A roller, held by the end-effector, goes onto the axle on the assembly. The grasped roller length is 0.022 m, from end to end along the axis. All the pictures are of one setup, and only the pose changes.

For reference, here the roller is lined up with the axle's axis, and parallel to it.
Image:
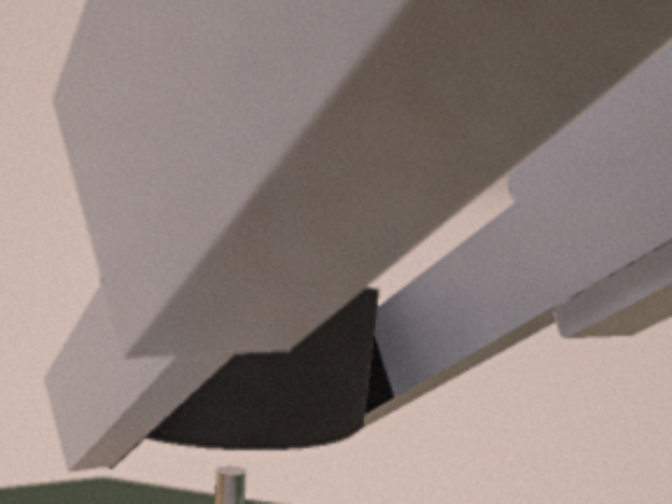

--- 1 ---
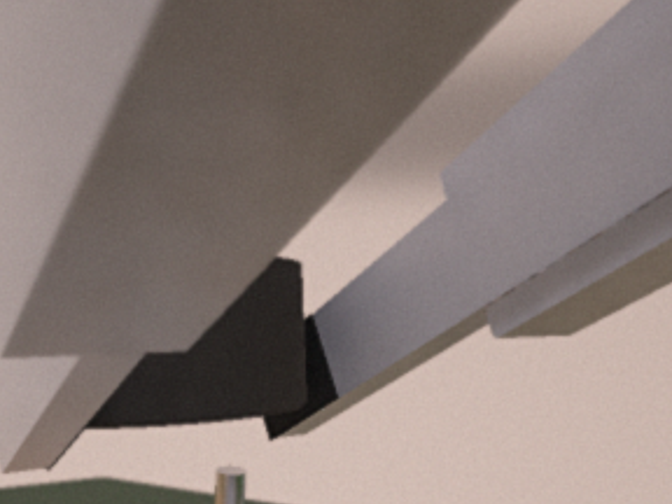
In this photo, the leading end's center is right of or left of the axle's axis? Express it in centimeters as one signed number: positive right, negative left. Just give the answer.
-0.97
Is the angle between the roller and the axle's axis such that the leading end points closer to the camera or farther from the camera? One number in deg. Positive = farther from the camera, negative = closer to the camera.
-7.1
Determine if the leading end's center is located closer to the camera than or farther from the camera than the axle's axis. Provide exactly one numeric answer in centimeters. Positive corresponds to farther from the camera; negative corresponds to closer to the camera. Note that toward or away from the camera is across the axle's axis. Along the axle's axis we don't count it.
-0.11
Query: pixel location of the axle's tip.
(231, 470)

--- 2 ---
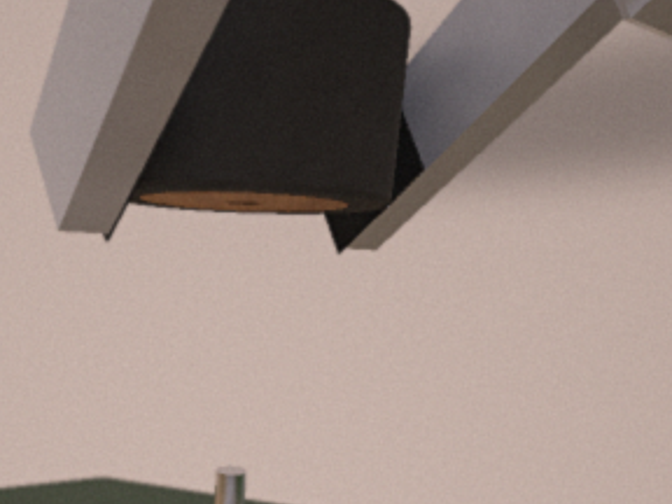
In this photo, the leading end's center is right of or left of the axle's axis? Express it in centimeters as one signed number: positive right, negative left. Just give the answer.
0.02
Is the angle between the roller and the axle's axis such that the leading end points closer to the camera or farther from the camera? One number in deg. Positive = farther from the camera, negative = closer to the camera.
0.0
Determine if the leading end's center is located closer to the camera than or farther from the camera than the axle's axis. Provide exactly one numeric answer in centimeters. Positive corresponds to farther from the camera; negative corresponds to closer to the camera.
-0.01
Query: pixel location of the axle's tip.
(231, 470)

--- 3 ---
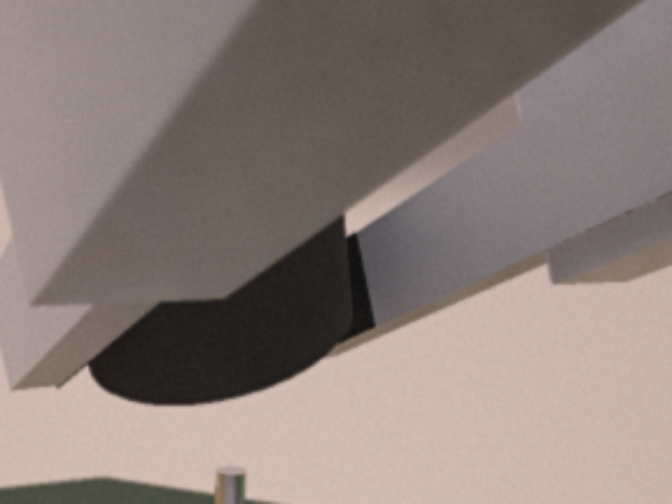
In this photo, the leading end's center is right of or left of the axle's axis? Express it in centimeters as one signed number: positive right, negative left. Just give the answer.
-0.31
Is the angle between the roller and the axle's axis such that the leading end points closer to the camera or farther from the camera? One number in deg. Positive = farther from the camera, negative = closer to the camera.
20.1
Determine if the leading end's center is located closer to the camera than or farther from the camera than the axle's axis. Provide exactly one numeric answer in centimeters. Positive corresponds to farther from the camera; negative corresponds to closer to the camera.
0.09
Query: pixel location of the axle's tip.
(231, 470)

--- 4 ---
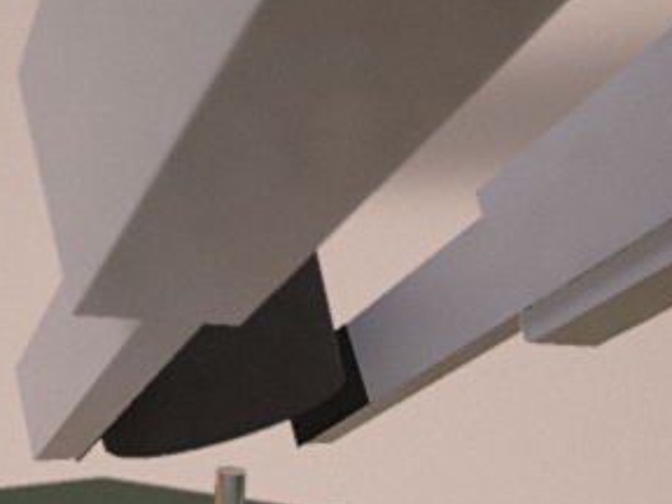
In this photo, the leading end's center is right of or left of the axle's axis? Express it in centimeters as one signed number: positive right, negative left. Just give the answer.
-0.18
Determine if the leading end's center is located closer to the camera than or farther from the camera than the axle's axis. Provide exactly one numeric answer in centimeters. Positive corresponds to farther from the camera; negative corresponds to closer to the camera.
0.41
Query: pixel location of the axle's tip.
(231, 470)

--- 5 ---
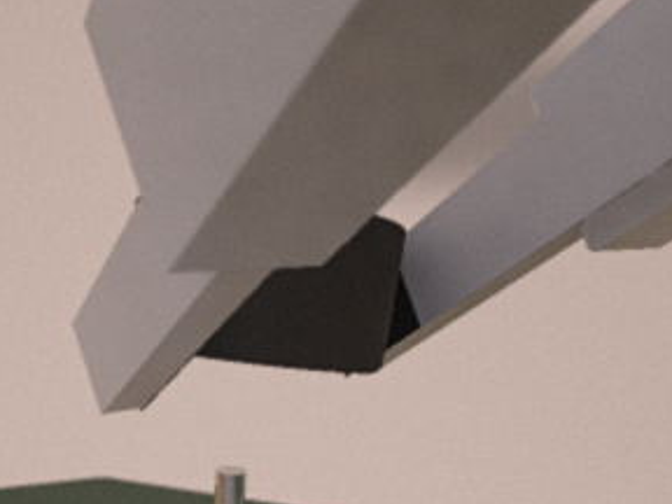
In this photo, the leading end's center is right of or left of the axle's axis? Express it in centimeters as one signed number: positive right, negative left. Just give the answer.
0.29
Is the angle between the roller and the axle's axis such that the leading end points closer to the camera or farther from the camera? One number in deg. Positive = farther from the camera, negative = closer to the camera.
-4.1
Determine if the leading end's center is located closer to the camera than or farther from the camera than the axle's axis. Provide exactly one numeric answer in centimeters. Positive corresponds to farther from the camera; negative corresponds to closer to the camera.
0.52
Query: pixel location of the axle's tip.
(231, 470)

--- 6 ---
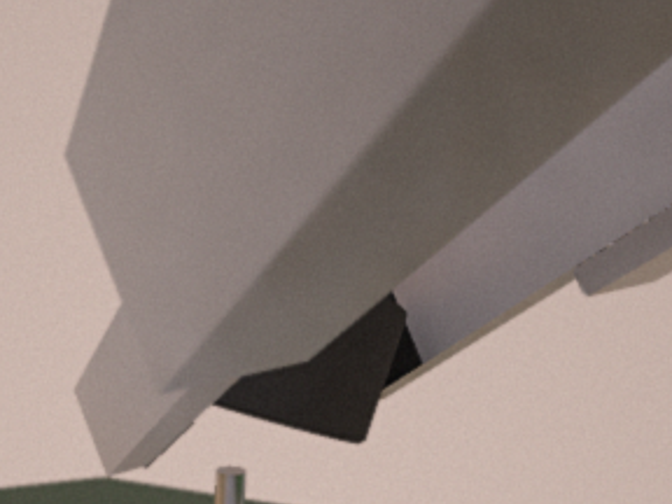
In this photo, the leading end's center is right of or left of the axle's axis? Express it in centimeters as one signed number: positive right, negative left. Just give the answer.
0.16
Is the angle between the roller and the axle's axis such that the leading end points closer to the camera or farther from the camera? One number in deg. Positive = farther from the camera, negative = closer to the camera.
-9.0
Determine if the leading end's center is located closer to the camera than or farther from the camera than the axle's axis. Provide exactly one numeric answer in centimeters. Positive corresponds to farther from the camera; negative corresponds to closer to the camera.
0.33
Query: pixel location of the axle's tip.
(231, 470)
